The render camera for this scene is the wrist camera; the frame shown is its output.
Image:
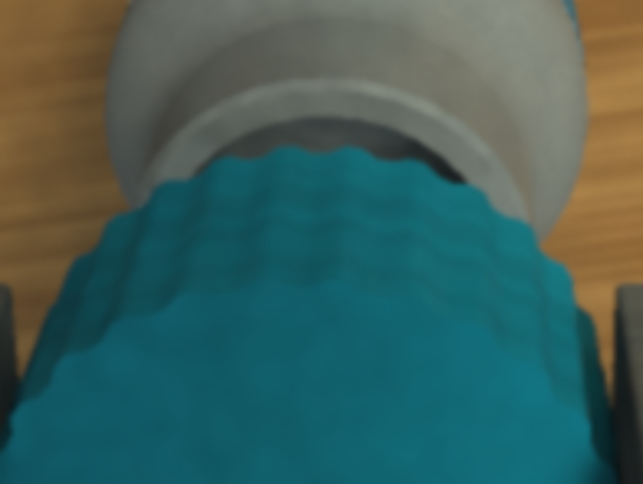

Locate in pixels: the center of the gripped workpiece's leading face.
(320, 399)
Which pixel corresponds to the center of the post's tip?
(328, 267)
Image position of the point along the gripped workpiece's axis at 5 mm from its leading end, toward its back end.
(314, 454)
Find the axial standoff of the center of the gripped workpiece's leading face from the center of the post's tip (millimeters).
14.1 mm
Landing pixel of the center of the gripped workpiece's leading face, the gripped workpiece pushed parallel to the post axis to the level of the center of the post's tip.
(335, 268)
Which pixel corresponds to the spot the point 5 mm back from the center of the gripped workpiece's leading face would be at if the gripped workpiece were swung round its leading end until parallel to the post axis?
(314, 454)
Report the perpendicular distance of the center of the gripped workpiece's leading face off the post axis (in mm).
0.5 mm
